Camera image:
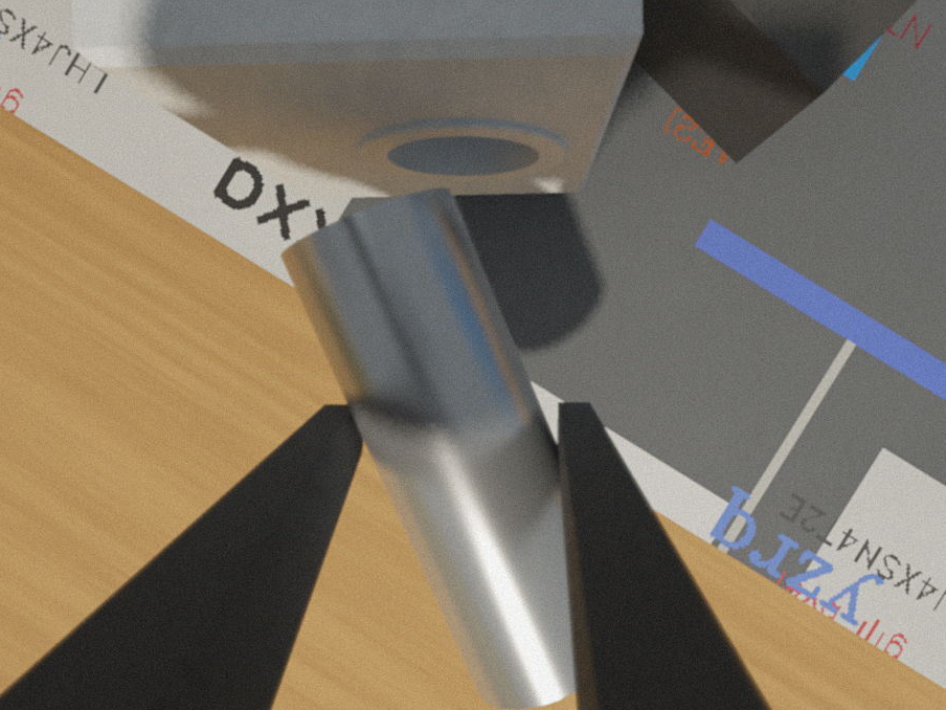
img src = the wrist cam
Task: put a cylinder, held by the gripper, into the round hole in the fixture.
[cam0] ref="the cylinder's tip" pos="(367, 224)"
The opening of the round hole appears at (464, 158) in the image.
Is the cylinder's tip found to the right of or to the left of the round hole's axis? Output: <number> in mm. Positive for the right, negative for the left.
-18

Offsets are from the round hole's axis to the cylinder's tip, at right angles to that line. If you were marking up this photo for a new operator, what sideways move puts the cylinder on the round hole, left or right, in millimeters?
Right, 18 mm

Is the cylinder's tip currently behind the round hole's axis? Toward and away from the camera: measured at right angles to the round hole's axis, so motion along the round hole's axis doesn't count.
no

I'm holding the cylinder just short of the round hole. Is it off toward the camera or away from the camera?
It's off toward the camera.

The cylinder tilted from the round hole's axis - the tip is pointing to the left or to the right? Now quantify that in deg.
left, 22°

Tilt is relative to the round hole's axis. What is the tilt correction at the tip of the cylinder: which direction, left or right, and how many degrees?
Right, 22°

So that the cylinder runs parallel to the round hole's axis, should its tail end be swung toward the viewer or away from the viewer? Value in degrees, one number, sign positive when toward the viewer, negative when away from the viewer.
2

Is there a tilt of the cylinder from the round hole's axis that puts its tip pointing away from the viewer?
no

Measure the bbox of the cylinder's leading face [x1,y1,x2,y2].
[280, 187, 449, 258]

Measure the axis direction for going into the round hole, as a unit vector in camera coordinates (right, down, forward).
[-0.02, -1.00, -0.01]

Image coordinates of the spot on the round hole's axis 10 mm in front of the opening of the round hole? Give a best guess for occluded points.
(465, 208)

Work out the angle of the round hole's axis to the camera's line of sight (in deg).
76°

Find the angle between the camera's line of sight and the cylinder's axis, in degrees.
82°

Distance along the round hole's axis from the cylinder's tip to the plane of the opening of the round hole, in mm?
16 mm

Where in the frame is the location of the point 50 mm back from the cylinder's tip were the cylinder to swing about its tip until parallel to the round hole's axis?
(374, 524)

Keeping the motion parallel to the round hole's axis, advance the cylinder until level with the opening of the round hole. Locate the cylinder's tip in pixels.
(365, 125)

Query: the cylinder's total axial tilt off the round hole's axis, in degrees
22°
